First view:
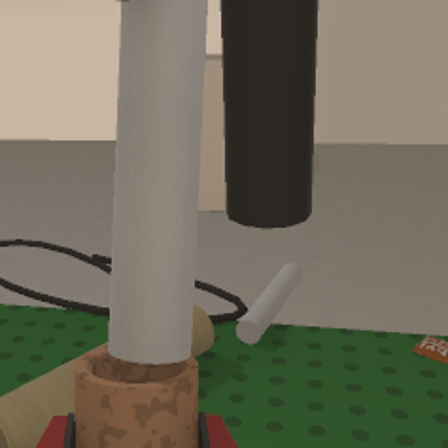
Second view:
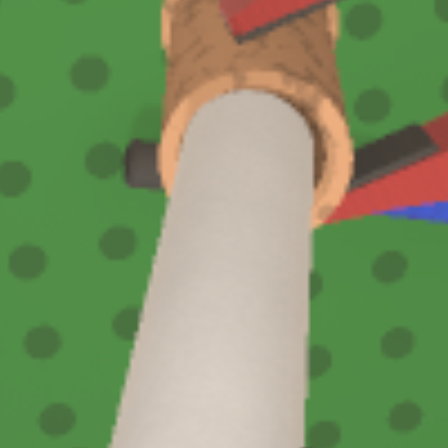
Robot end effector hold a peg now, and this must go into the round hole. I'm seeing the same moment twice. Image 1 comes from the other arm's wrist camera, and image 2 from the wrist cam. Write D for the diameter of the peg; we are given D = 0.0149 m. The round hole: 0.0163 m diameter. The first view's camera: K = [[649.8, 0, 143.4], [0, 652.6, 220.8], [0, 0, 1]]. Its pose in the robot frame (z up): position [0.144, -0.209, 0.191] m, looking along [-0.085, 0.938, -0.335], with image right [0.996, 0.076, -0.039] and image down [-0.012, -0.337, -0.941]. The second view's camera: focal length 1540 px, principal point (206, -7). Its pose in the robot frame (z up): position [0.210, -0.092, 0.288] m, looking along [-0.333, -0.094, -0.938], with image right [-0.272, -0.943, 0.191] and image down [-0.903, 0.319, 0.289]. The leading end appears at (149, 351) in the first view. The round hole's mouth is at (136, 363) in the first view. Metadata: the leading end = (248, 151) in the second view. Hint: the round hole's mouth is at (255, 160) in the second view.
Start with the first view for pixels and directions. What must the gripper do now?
Tilt the peg's tail end 2 degrees to the left and 3 degrees toward the viewer, pivoting on its leading end. Move the peg 2 mm to the left. Then guide it straight in.
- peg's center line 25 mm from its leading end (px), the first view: (155, 212)
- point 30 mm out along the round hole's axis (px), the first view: (136, 197)
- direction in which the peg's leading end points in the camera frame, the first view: [-0.04, 1.00, 0.08]
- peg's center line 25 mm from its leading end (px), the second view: (234, 254)
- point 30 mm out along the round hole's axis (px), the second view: (262, 293)
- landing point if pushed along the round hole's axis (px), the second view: (247, 143)
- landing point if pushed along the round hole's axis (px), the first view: (149, 363)
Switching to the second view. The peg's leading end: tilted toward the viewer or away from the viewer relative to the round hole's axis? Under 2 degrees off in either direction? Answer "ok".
ok
